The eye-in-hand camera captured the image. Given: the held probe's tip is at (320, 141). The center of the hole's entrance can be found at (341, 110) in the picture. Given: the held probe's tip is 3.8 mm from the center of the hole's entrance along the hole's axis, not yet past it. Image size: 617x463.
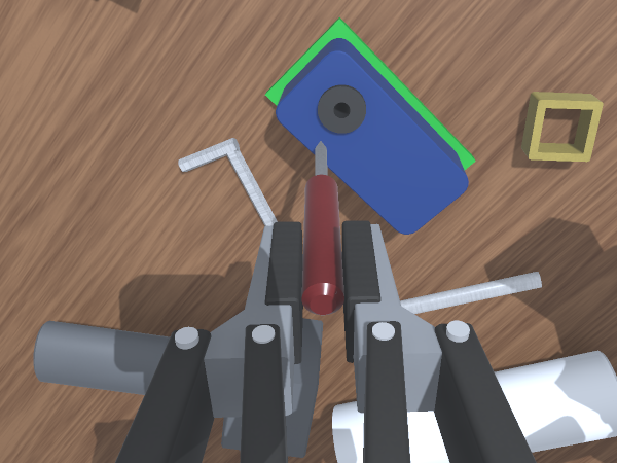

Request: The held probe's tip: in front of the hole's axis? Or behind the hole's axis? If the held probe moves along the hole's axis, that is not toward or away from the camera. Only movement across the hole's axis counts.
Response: behind
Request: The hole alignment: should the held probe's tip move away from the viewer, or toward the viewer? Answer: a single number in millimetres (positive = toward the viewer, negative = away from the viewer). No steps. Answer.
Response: +11.8
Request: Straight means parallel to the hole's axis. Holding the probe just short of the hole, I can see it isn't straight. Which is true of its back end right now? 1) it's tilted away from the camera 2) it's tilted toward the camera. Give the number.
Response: 1
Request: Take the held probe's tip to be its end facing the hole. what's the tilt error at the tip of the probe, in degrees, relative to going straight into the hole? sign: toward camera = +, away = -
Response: +5.7°
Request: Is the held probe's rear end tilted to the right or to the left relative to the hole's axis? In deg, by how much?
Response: 4.0° right
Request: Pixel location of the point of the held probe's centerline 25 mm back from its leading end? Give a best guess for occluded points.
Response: (321, 175)
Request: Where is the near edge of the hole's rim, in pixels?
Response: (342, 102)
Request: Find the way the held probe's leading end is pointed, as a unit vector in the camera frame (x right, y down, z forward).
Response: [-0.04, -0.53, 0.85]
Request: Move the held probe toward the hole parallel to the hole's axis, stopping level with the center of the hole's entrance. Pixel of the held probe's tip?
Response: (321, 138)
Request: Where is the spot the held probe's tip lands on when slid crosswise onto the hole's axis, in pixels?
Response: (341, 113)
